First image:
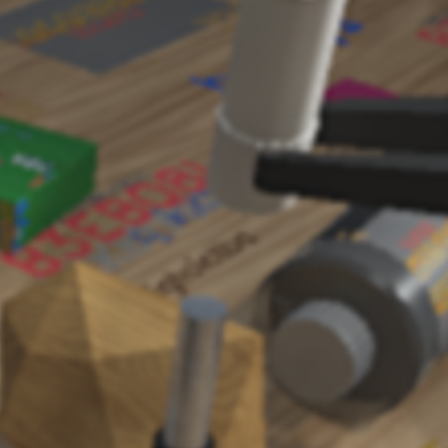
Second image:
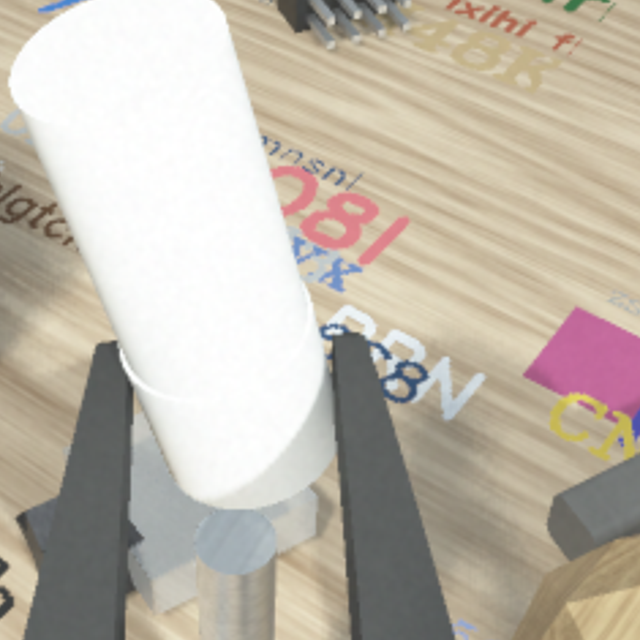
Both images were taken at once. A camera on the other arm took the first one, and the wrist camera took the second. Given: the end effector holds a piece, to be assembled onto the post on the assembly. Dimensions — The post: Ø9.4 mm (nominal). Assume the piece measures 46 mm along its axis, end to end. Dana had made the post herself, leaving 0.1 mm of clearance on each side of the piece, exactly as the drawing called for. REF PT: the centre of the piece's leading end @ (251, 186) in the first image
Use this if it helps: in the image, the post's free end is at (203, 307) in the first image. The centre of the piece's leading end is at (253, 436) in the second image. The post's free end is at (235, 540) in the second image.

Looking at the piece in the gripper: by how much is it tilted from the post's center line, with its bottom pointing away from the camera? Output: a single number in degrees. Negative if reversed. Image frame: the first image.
12
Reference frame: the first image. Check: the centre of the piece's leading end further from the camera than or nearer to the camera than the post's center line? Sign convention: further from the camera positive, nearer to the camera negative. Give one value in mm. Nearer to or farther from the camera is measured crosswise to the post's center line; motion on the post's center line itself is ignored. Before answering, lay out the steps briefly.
The first image: bottom at (251, 186), post at (203, 307)
The second image: bottom at (253, 436), post at (235, 540)
Let g be the gap along the axis, d the offset away from the first image's camera, and s the offset to the right in the first image
s ≈ 5.6 mm
In the first image it looks 23.6 mm out along the axis: 0.86 g + 0.51 d - 0.01 s = 23.6
In the second image it looks 1.9 mm across the axis (right is positive): 0.99 d - 0.16 s = 1.9
Solving: g = 25.8 mm, d = 2.8 mm
Final answer: 2.8
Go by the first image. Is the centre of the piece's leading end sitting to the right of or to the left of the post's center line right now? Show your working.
Bottom at (251, 186), post at (203, 307)
Gap along the axis ≈ 25.8 mm
Pushed straight on, it lands at (233, 303)
Its miss has a component of 28.7 px to the right
Scale that way ≈ 5.14 px/mm
Offset = 28.7 / 5.14 = 5.6 mm
Final answer: Right
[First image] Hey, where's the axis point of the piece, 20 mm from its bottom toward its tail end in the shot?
(270, 97)
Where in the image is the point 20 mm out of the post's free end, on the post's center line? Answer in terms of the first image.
(216, 217)
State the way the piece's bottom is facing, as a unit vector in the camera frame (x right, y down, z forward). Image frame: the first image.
[0.00, 0.68, 0.74]
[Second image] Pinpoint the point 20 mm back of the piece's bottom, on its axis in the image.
(203, 294)
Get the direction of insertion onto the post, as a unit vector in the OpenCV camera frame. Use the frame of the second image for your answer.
[0.11, 0.75, 0.66]
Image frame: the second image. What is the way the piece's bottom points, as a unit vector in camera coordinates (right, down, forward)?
[0.31, 0.72, 0.62]
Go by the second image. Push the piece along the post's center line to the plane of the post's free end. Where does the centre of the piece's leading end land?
(254, 584)
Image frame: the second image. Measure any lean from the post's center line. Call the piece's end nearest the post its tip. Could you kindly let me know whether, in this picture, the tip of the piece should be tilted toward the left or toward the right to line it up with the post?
The tip should be tilted toward the left.
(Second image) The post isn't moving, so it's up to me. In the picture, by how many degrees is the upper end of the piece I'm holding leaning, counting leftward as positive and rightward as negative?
12°
